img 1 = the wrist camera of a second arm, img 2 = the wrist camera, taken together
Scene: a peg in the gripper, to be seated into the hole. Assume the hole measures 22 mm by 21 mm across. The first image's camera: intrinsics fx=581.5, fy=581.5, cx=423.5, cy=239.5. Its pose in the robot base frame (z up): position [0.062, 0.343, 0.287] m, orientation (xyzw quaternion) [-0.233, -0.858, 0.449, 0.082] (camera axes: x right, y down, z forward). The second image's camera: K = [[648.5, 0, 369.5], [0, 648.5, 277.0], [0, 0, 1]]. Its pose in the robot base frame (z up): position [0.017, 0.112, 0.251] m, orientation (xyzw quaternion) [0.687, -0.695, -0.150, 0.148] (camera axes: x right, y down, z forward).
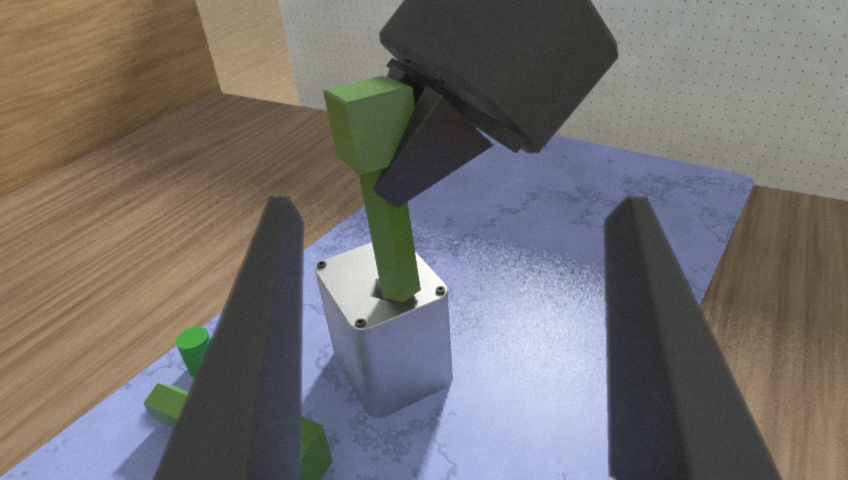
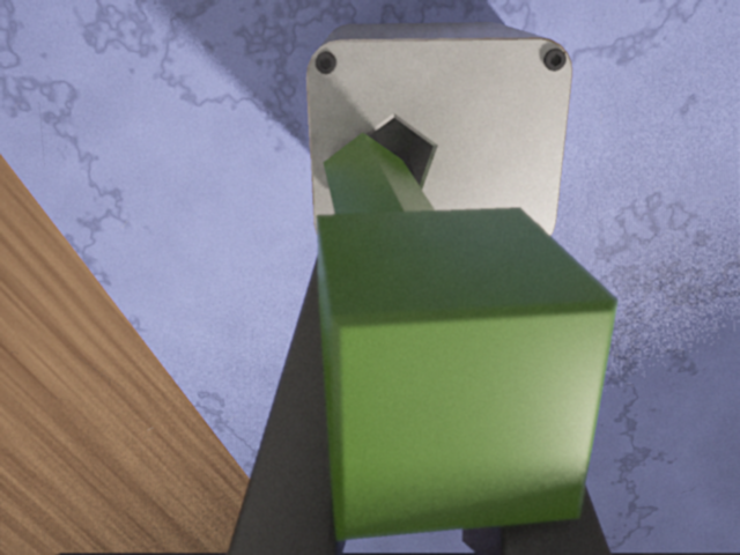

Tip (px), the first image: x=401, y=290
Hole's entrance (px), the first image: x=390, y=288
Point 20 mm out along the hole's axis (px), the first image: x=386, y=260
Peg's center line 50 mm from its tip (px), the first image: x=387, y=210
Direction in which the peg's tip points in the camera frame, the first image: [0.12, 0.86, 0.49]
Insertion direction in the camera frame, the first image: [0.07, 0.81, 0.58]
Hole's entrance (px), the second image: x=393, y=160
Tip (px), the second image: x=362, y=173
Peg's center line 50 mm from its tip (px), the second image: x=389, y=238
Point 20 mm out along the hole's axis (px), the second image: x=396, y=179
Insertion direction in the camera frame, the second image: [0.00, -0.41, 0.91]
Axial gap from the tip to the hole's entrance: 3 mm
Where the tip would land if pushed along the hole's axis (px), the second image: x=362, y=170
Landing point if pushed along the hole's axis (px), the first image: x=401, y=294

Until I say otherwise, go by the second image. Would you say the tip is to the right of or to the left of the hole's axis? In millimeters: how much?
Left, 9 mm

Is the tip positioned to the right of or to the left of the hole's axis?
Left

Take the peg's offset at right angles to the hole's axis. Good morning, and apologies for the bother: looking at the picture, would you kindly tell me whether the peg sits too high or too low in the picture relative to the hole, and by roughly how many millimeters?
Too low, by 3 mm

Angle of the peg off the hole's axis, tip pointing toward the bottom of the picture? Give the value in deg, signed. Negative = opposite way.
0

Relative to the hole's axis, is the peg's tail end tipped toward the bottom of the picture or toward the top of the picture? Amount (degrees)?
0 deg

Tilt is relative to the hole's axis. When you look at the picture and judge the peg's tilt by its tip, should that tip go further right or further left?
The tip should go further right.

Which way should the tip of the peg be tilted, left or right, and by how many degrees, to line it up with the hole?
Right, 7 degrees

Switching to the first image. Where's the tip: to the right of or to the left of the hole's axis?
Right

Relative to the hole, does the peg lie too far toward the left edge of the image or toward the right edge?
It lies too far toward the right edge.
